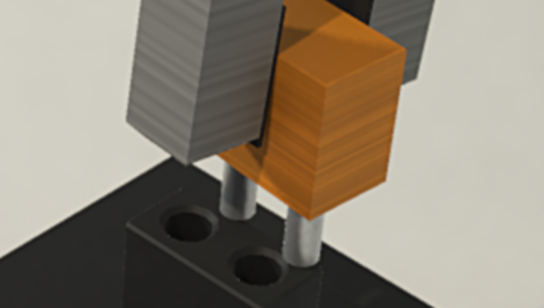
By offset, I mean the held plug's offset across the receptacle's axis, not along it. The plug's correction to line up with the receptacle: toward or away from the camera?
Toward
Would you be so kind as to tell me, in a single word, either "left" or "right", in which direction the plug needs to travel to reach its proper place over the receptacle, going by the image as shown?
left
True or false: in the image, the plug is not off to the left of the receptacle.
True
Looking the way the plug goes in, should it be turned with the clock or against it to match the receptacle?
Against it
